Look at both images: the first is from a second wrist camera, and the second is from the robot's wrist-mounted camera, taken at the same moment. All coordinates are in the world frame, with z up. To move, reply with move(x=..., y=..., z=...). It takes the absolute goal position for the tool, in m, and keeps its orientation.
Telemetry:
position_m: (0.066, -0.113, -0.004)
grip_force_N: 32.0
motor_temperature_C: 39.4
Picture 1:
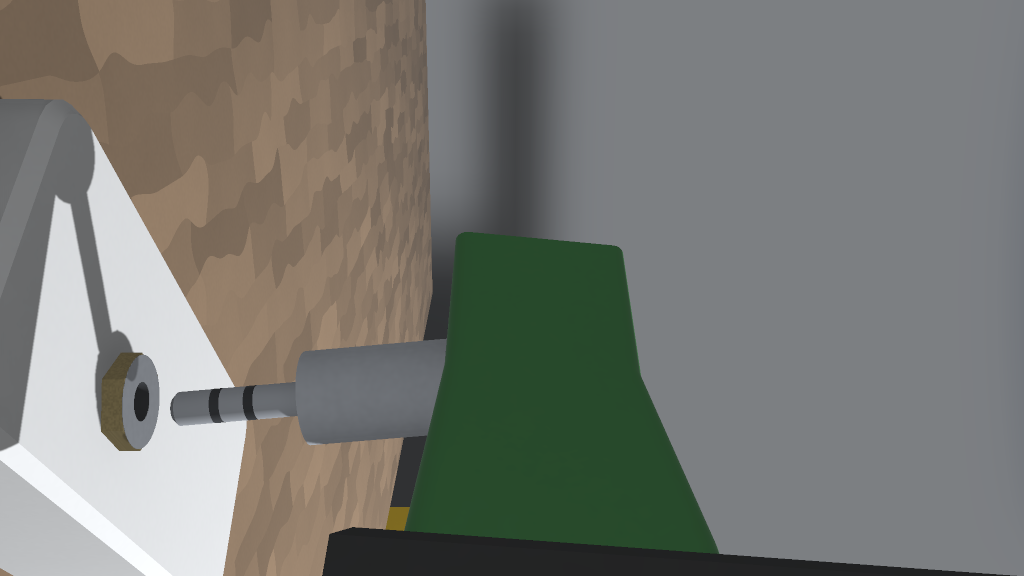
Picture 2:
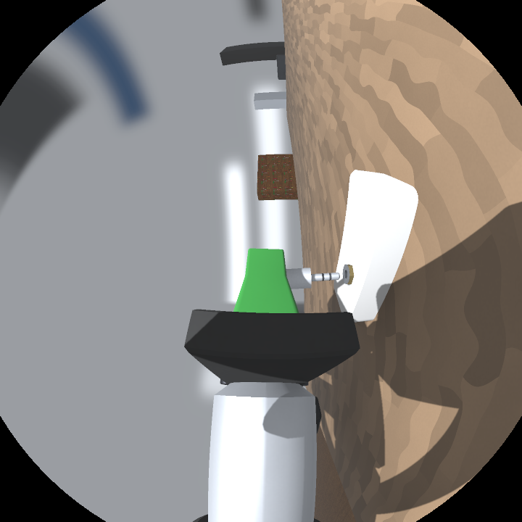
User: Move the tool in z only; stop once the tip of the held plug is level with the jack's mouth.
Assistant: move(x=0.066, y=-0.113, z=-0.008)
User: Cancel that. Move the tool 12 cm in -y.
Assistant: move(x=0.066, y=-0.233, z=-0.004)
